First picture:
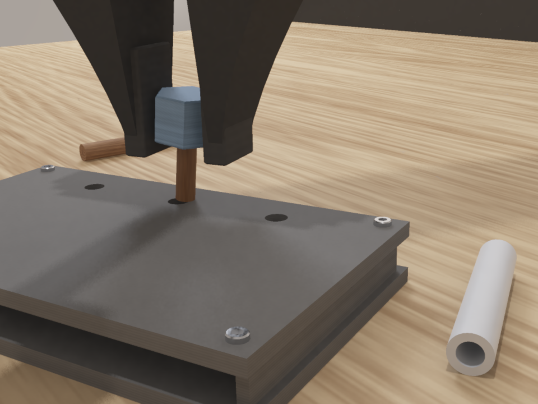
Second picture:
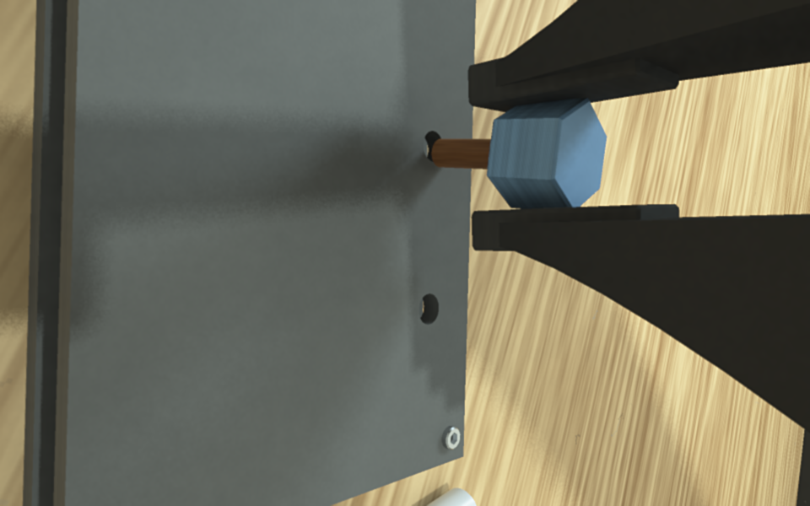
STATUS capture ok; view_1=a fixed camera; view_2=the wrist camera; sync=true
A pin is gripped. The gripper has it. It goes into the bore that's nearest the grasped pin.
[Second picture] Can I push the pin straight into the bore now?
Not yet. Swing the pin's back end 6.3° toward the top of the picture, pivoting on its tip. Shift the pin 2 mm toward the top of the picture and 2 mm to the near side. Then slide it straight in.

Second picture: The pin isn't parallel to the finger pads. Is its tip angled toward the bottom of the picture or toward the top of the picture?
Up
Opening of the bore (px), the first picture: [178, 201]
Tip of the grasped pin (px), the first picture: [185, 198]
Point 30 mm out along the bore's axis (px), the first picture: [171, 101]
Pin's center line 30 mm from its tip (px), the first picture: [188, 100]
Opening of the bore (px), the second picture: [433, 146]
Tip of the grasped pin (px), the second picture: [441, 153]
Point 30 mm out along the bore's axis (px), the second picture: [566, 128]
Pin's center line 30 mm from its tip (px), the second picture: [571, 156]
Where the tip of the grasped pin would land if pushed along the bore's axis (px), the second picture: [439, 153]
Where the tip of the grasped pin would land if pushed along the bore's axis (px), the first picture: [185, 199]
